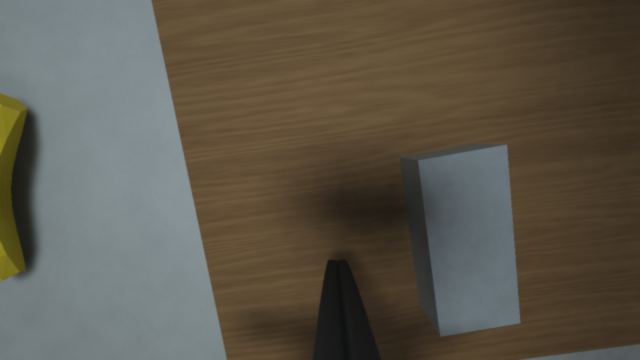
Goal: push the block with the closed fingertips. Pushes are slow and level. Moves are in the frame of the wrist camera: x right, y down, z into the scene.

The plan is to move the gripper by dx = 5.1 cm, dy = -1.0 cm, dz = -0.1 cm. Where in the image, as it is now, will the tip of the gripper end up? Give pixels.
[449, 243]

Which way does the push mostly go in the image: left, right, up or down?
right

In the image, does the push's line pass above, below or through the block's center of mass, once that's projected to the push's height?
Through it

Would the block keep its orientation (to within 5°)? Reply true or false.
true

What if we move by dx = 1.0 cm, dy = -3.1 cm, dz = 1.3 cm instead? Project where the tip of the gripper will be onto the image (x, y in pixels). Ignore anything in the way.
[355, 194]

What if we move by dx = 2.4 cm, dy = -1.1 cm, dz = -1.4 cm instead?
[398, 249]

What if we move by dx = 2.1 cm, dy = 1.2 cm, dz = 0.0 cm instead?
[381, 291]

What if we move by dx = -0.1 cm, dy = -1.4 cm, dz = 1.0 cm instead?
[332, 230]
